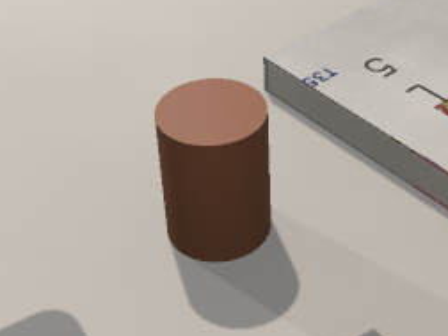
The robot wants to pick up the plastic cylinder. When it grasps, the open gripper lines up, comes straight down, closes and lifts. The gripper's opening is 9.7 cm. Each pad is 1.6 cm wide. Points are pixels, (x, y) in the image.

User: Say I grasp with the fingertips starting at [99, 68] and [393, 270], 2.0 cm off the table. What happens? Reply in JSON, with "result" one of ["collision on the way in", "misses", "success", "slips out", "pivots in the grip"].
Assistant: {"result": "success"}
